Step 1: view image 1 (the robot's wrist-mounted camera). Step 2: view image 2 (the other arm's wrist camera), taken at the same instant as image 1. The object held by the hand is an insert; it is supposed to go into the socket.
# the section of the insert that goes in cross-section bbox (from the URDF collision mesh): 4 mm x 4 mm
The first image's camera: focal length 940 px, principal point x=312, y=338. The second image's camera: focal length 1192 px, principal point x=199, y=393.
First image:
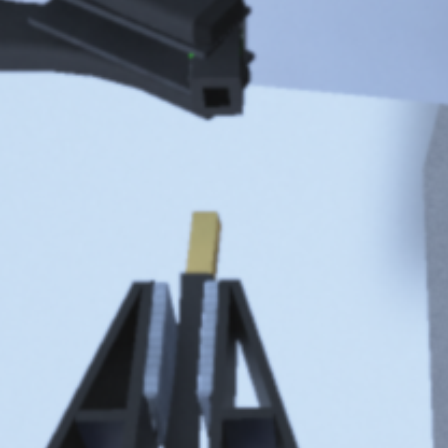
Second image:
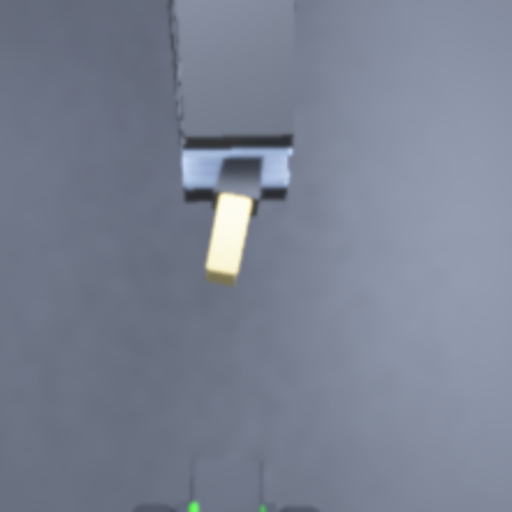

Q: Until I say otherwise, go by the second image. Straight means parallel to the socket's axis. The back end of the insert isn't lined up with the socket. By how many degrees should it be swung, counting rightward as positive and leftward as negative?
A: -9°
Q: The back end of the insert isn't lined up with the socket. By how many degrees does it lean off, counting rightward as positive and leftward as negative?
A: +9°
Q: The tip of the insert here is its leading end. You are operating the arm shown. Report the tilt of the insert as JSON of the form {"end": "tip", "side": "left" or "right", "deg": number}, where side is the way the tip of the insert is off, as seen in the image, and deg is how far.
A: {"end": "tip", "side": "left", "deg": 9}
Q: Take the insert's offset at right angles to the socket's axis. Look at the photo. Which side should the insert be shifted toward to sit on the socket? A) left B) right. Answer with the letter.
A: B
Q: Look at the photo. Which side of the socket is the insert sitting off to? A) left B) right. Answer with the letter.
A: A
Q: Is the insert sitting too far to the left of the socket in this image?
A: Yes
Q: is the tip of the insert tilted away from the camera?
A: yes
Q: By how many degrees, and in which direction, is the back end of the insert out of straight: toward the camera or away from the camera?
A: 4°, toward the camera
